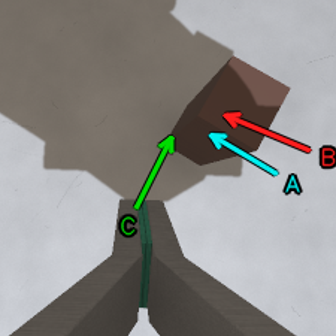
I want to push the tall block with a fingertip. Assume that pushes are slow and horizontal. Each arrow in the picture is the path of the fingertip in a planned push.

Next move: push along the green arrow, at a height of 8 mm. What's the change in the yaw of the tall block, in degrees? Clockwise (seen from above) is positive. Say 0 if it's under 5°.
25

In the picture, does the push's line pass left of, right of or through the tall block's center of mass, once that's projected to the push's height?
Left of it

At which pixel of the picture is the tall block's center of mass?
(213, 122)

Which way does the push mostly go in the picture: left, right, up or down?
up

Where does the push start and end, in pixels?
From (136, 207) to (171, 138)
